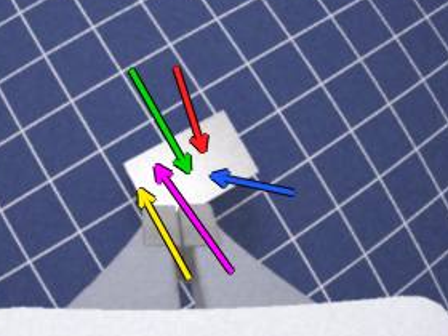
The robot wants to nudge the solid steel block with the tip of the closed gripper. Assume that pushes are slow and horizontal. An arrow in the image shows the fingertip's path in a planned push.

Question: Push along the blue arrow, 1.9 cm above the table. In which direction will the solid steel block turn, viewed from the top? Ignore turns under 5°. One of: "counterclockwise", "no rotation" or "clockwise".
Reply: counterclockwise
